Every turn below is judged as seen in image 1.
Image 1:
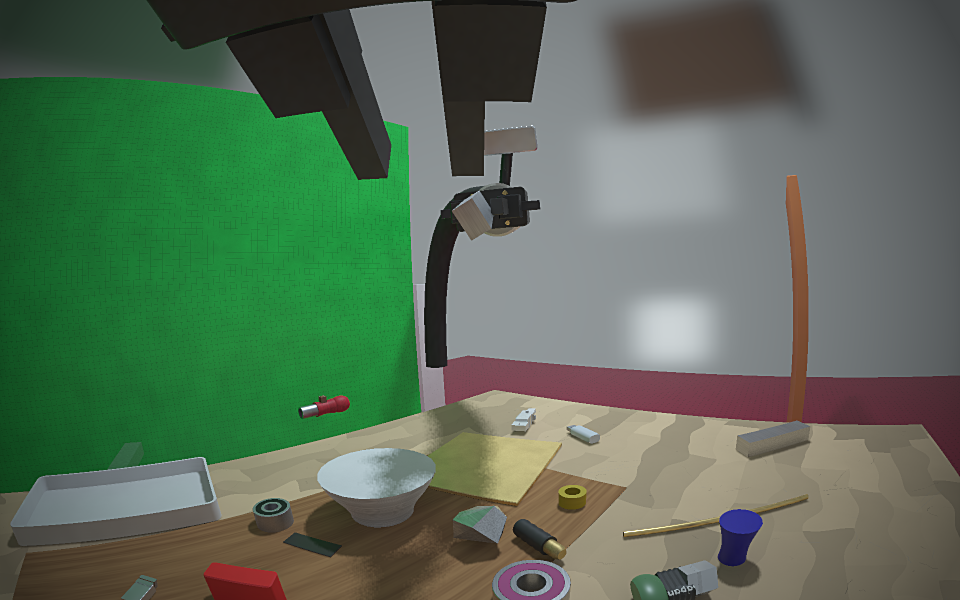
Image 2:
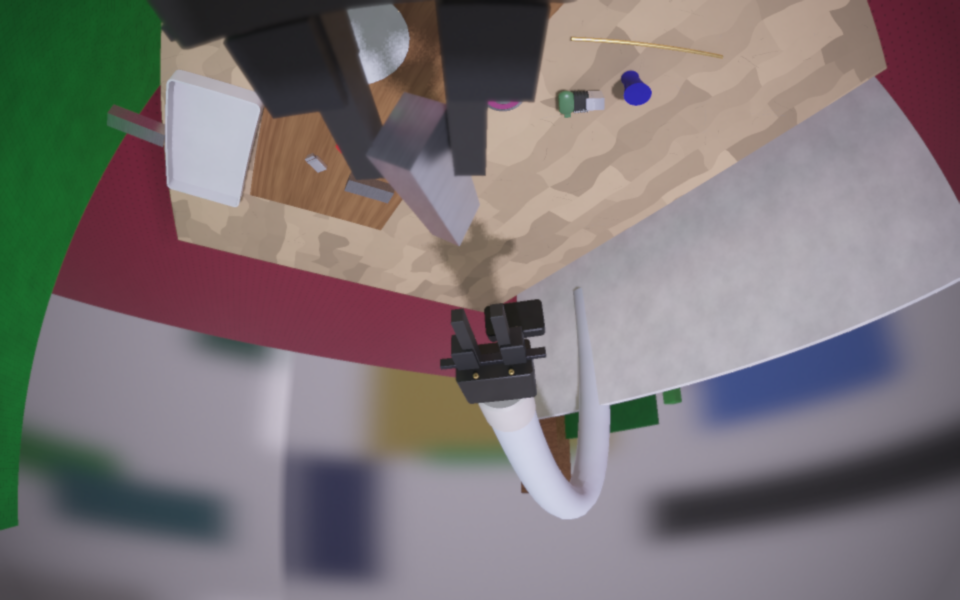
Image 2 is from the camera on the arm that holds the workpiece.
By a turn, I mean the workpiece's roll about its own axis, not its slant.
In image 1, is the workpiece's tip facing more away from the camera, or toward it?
Toward

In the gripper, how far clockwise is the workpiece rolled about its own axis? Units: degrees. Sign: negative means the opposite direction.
-26

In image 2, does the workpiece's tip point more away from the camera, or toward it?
Away

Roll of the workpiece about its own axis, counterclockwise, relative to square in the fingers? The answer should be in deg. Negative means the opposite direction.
26
